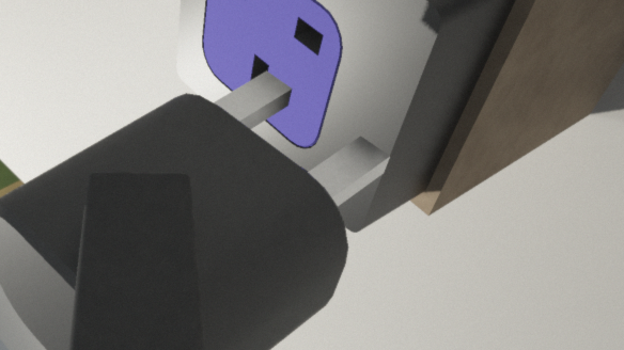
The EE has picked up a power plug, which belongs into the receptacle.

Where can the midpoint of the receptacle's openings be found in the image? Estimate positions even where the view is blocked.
(264, 47)
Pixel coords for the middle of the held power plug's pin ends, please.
(314, 157)
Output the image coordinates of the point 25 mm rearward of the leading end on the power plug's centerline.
(217, 223)
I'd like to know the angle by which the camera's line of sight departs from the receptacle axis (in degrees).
54°
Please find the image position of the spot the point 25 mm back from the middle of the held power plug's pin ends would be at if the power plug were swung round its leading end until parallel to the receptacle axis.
(208, 215)
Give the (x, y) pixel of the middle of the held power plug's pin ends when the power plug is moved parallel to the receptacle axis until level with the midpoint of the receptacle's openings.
(366, 128)
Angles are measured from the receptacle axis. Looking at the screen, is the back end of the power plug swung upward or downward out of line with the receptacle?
downward
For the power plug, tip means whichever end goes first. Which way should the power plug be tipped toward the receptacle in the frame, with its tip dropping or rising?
dropping
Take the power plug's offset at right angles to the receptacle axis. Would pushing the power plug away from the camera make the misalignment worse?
No
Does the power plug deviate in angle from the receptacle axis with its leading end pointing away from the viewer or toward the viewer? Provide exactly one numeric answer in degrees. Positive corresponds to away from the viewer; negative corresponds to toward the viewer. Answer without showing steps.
4
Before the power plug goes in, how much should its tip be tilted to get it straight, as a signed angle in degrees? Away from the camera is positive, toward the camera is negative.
-4°
